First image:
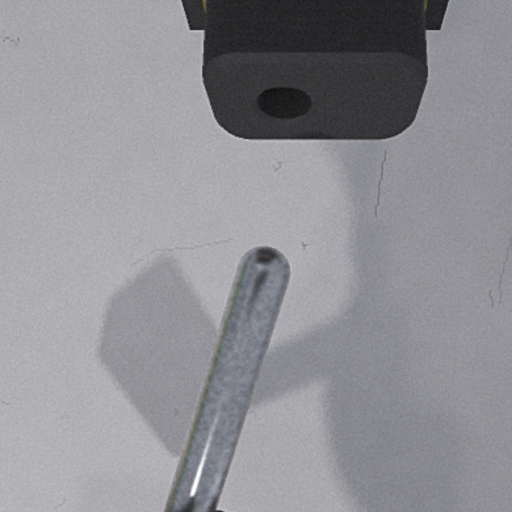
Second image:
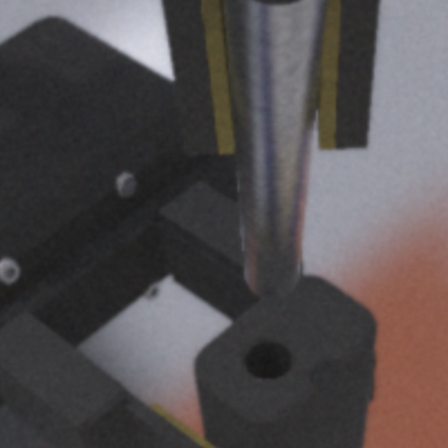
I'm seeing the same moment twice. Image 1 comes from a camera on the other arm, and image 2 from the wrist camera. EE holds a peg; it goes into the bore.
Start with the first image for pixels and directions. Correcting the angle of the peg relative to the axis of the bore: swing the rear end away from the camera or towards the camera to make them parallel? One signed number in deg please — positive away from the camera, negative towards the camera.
-22
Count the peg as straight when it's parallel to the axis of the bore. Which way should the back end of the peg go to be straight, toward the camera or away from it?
Toward the camera, by 22°.
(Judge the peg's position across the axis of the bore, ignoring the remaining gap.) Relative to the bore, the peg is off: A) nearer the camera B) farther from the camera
B
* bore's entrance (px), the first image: [284, 107]
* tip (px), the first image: [271, 247]
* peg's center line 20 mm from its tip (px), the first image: [234, 366]
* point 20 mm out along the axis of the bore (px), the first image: [282, 225]
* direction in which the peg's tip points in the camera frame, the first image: [0.31, -0.94, -0.14]
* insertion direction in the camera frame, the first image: [0.00, -0.98, 0.21]
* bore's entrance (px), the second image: [268, 358]
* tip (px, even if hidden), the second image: [271, 279]
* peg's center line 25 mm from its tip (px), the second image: [272, 214]
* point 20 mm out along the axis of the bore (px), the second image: [265, 272]
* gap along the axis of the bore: 22 mm
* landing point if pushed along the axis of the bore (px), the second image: [275, 374]
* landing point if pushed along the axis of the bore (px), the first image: [274, 119]
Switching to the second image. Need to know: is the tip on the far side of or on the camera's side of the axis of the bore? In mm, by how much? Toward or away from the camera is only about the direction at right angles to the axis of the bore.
4 mm to the camera's side
